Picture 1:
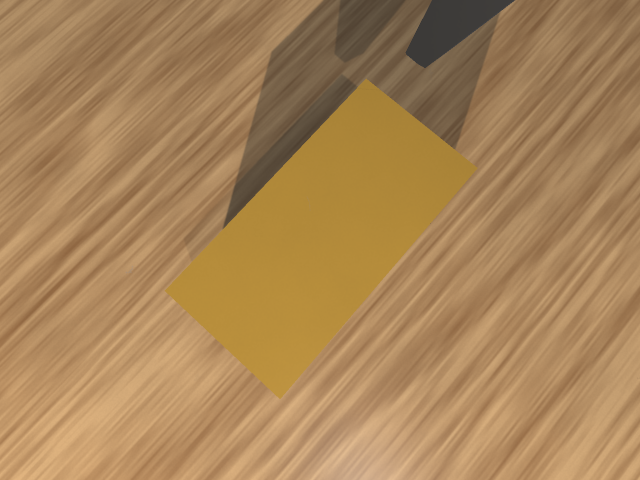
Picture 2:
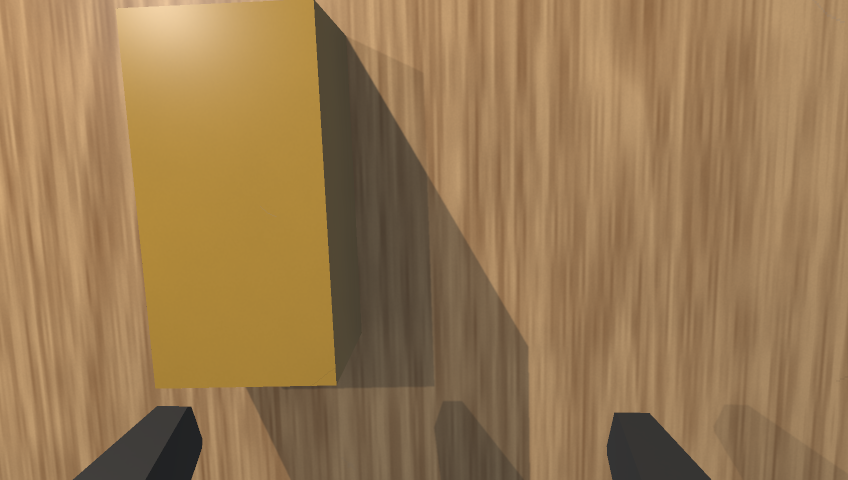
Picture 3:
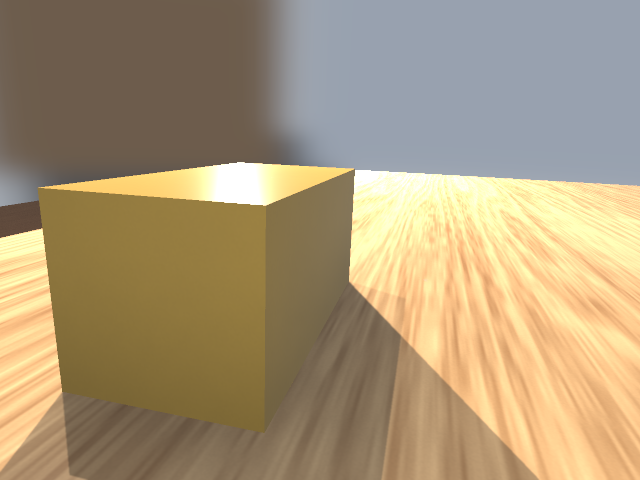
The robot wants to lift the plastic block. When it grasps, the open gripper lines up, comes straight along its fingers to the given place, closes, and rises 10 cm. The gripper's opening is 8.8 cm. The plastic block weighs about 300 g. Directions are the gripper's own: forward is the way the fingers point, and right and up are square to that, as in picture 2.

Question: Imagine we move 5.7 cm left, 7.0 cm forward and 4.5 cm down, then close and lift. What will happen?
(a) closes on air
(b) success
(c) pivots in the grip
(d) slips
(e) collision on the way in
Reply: b

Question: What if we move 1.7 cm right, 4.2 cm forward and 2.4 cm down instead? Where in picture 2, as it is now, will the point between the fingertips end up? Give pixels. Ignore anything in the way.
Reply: [470, 363]
